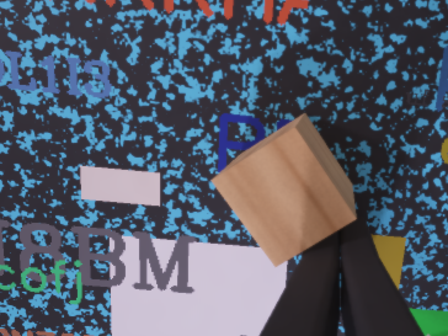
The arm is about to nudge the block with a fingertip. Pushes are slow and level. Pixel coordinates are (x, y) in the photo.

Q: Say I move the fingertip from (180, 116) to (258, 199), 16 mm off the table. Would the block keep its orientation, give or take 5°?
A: No
